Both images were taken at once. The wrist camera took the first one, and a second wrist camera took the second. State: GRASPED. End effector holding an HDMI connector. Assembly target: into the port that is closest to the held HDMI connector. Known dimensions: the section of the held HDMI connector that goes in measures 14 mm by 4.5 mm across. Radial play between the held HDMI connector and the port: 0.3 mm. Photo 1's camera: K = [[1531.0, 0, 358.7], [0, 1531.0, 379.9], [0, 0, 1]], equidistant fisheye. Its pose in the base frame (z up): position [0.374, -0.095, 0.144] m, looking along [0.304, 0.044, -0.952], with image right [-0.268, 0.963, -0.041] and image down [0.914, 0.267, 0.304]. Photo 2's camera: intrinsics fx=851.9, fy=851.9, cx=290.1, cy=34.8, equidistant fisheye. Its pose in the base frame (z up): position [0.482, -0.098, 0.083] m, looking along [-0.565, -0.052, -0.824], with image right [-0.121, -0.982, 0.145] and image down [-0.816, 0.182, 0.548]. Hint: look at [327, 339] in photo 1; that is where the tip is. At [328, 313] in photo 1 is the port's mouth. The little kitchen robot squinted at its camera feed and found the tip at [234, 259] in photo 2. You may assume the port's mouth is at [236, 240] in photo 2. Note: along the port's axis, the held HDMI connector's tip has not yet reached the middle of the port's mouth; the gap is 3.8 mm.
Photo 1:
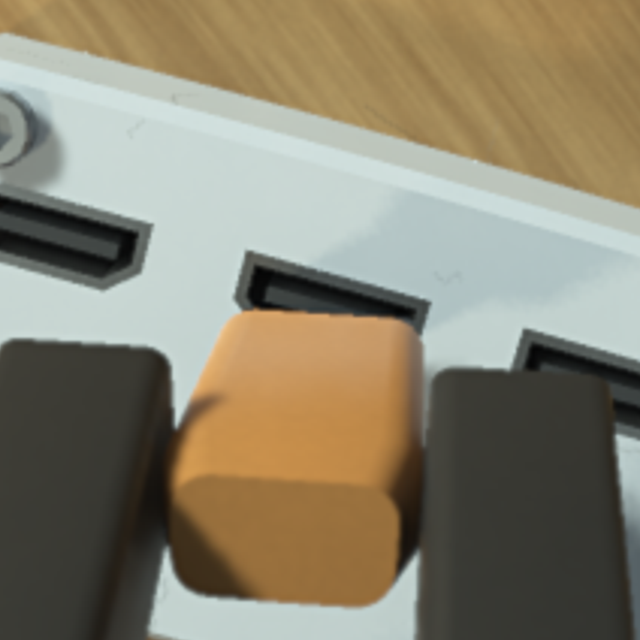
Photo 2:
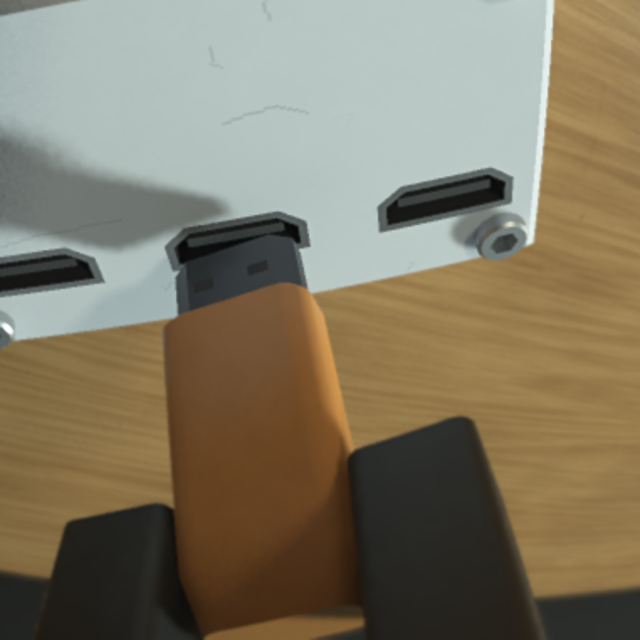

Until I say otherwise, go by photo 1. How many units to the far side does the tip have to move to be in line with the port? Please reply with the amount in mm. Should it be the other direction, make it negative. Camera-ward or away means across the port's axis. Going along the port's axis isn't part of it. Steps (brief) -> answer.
Photo 1: tip at [327, 339], port at [328, 313]
Photo 2: tip at [234, 259], port at [236, 240]
Let g be the gap along the axis, d the offset away from photo 1's camera, and s the offset to the right in photo 1
s ≈ 0.4 mm
In photo 1 it looks 2.1 mm out along the axis: 0.27 g + 0.96 d - 0.01 s = 2.1
In photo 2 it looks 2.1 mm out along the axis: 0.74 g - 0.67 d + 0.09 s = 2.1
Solving: g = 3.8 mm, d = 1.1 mm
Answer: -1.1
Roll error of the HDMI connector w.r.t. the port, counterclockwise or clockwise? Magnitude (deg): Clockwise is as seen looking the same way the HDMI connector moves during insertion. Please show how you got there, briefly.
Across its tip, its midline runs from [244, 333] to [410, 344]
Matched to the port, that would run from [246, 316] to [407, 361]
So it's rolled about 12° counterclockwise
Answer: 12° counterclockwise
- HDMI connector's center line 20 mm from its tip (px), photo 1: [310, 417]
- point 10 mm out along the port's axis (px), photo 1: [320, 346]
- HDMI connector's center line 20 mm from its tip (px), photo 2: [255, 412]
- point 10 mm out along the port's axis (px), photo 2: [246, 307]
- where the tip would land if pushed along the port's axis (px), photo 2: [231, 234]
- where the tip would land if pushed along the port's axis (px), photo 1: [330, 326]
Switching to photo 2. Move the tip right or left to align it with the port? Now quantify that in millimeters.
0.5 mm right
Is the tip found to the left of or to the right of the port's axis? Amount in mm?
0.5 mm left
